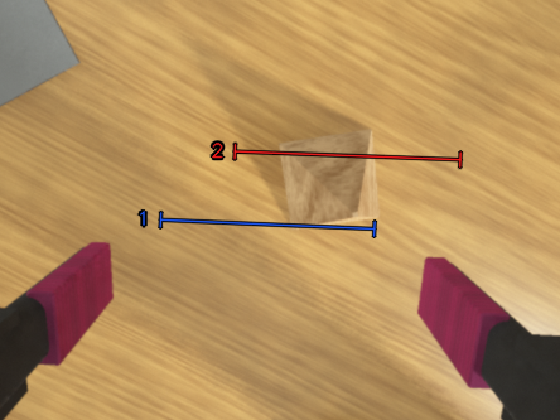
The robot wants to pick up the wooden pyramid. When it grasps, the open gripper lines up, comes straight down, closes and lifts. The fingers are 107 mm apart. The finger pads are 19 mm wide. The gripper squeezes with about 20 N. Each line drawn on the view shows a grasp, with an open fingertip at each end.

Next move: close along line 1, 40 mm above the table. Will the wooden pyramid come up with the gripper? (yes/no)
yes
